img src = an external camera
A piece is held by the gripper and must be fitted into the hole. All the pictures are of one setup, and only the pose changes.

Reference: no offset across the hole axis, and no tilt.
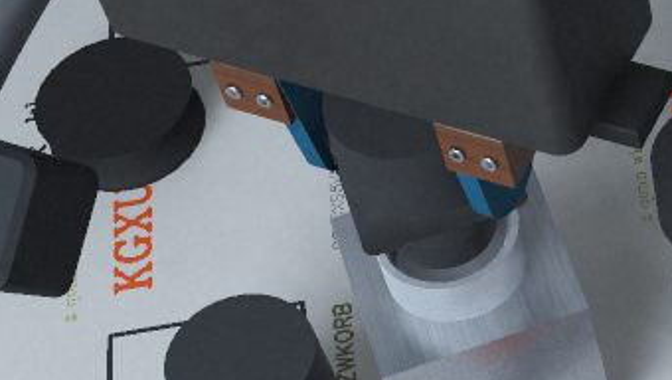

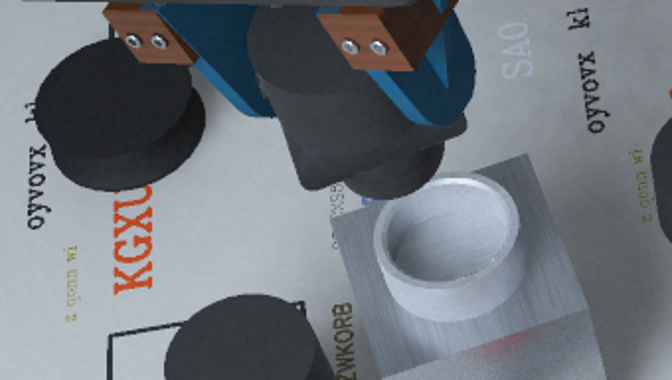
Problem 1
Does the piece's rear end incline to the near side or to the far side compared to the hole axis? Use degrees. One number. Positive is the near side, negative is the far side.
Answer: +2.0
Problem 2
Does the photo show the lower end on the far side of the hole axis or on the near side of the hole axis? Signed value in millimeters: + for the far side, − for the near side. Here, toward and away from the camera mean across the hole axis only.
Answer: +8.0
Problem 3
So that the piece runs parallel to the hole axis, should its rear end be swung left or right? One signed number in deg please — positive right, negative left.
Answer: +4.7
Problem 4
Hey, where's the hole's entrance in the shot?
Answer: (446, 229)
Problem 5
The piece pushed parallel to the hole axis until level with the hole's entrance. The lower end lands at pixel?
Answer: (411, 214)

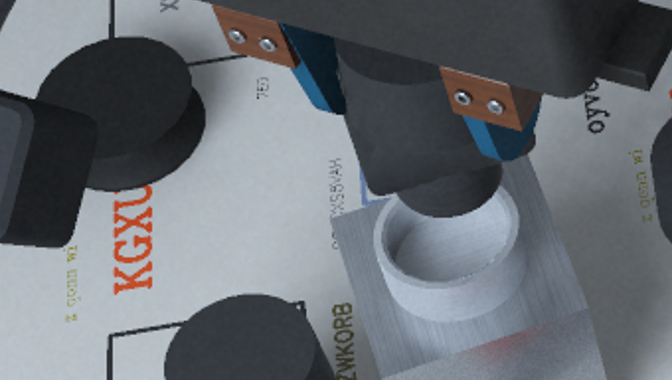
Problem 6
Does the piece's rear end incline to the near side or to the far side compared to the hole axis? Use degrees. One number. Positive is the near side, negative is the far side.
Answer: -4.2
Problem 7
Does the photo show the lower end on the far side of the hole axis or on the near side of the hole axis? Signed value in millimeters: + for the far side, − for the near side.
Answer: +3.8
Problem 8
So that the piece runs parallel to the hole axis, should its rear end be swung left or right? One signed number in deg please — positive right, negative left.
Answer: -3.6
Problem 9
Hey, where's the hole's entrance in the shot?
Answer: (446, 229)
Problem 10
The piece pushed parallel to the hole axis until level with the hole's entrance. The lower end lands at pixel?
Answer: (459, 212)
